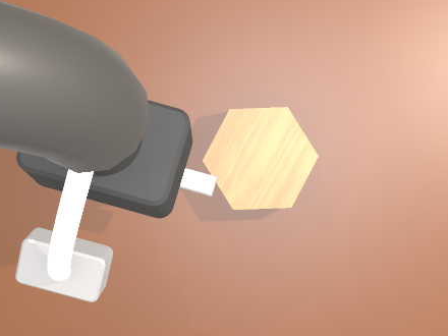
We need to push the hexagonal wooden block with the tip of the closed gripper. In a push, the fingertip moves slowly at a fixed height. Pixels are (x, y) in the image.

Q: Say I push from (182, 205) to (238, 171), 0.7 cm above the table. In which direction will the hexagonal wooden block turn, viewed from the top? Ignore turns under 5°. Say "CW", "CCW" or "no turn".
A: no turn

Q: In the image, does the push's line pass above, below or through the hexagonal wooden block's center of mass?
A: Through it

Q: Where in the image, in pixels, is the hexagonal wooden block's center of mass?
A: (261, 157)
